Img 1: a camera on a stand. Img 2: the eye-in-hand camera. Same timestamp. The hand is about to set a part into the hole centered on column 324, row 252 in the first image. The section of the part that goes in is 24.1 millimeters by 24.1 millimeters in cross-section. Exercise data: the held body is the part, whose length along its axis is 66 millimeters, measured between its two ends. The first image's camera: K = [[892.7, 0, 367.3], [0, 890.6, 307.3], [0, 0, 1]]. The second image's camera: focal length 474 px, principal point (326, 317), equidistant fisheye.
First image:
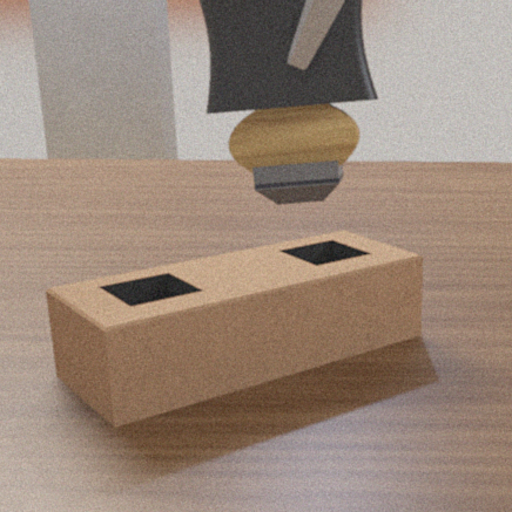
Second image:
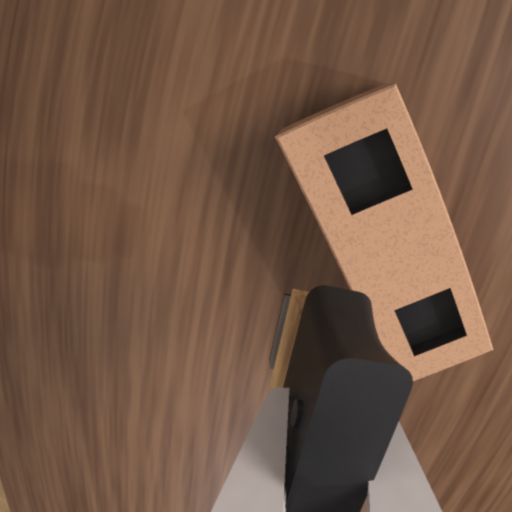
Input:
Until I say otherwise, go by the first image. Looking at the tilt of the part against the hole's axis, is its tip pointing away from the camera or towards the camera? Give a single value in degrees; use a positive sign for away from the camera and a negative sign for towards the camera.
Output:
-7
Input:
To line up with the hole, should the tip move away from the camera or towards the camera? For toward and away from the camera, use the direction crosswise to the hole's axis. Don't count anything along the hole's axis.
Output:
Away
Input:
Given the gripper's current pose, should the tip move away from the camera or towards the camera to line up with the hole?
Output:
Away
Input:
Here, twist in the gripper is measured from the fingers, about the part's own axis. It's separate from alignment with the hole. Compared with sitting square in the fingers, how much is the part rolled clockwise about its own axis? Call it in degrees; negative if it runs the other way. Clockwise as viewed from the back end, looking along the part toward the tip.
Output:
15
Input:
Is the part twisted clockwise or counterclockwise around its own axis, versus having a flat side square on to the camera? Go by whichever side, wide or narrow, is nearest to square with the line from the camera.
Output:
Clockwise
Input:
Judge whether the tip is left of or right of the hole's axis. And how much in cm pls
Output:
0.69 cm left
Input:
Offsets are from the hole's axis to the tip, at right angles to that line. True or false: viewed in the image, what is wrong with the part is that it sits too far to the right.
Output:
False
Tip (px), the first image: (302, 200)
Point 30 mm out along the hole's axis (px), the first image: (323, 170)
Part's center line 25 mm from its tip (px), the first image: (294, 115)
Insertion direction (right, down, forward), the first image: [0.00, 0.94, 0.33]
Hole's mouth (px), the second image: (431, 323)
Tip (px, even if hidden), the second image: (310, 326)
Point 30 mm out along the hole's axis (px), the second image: (447, 363)
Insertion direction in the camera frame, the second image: [0.00, -0.47, 0.88]
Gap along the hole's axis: 3.08 cm
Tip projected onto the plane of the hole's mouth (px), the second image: (313, 288)
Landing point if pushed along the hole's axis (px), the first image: (305, 298)
